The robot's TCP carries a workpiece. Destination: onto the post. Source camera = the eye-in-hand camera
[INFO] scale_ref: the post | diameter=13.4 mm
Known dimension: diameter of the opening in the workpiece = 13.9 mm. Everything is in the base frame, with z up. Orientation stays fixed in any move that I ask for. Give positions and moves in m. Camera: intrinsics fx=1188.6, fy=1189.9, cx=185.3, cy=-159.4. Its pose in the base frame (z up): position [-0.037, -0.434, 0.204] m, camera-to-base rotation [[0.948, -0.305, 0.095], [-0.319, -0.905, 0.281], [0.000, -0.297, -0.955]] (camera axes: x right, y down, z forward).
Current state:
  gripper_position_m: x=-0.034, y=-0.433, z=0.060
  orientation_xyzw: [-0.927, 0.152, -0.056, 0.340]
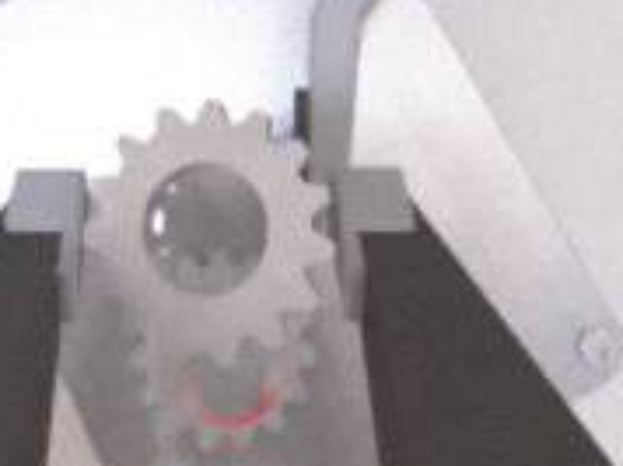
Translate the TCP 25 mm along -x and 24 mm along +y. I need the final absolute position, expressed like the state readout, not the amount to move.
x=-0.059, y=-0.409, z=0.060
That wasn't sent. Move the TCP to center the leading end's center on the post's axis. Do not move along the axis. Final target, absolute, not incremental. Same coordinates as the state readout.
x=-0.038, y=-0.450, z=0.060
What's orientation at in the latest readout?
[-0.927, 0.152, -0.056, 0.340]
